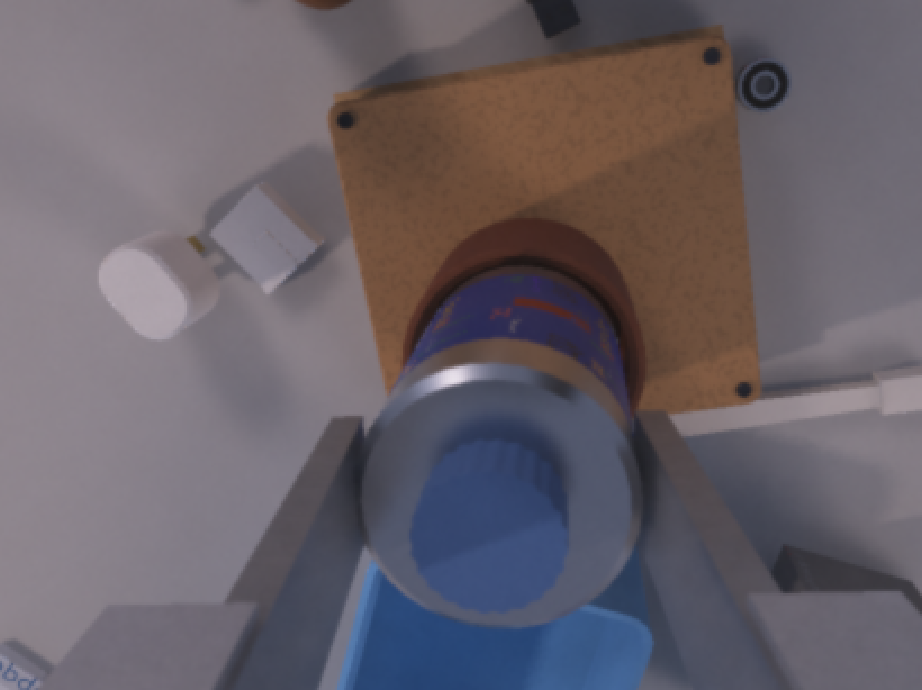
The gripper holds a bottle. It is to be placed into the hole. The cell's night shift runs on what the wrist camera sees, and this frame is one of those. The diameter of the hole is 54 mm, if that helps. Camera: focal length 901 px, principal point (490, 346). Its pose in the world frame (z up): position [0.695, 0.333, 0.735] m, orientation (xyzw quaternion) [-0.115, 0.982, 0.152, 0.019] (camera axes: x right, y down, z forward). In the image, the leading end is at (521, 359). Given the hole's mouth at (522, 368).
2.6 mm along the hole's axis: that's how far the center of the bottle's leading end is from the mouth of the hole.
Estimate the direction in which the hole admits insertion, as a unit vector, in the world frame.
[0.00, 0.00, -1.00]

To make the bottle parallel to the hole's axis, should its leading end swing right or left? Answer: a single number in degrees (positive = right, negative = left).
-0.9

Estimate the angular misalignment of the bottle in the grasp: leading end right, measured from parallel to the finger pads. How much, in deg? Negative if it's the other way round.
4.9

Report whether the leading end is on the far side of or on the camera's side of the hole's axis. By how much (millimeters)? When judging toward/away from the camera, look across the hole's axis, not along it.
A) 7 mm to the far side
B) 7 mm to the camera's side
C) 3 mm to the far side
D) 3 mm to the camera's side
D

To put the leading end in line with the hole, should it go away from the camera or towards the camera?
away

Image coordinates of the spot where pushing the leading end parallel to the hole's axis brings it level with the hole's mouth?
(522, 356)

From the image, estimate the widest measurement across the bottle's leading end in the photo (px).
177 px

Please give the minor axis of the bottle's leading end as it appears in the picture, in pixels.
168 px

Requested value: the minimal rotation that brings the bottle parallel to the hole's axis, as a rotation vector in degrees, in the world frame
[0, -1, 0]

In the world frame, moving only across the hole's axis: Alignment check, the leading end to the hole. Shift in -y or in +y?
+y

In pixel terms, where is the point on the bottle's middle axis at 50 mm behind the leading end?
(507, 435)
